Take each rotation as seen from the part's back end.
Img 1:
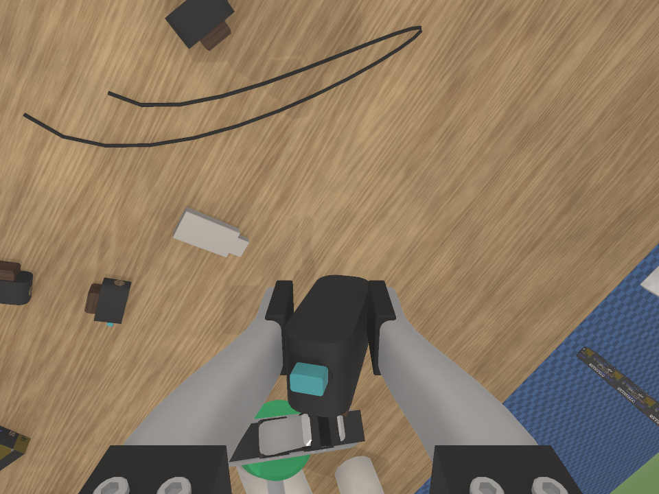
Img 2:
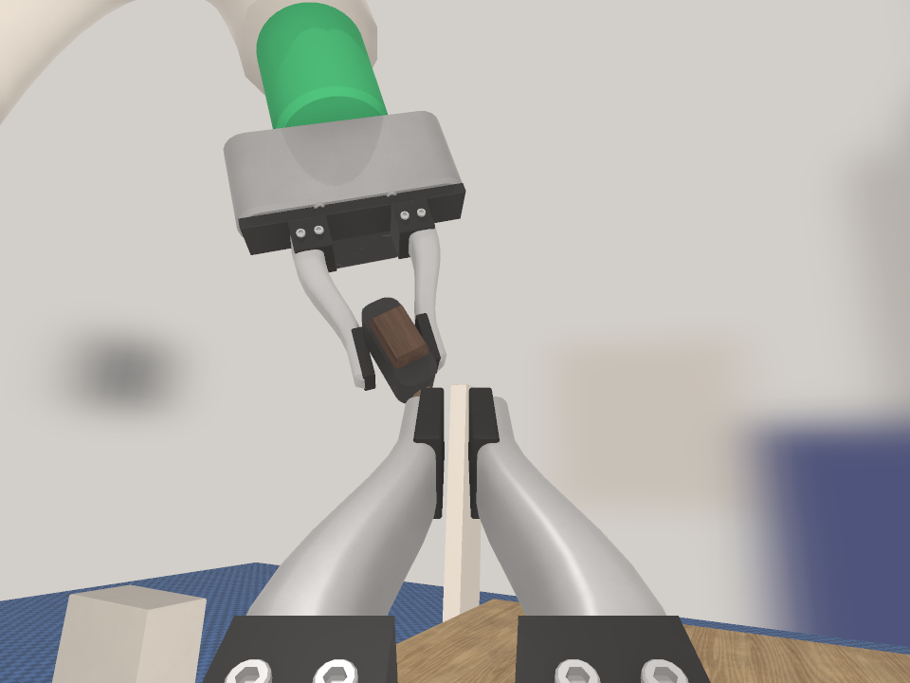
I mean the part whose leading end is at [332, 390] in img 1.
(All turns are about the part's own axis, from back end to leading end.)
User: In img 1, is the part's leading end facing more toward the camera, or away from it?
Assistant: Away

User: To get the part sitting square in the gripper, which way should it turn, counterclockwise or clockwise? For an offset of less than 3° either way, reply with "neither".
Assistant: Counterclockwise
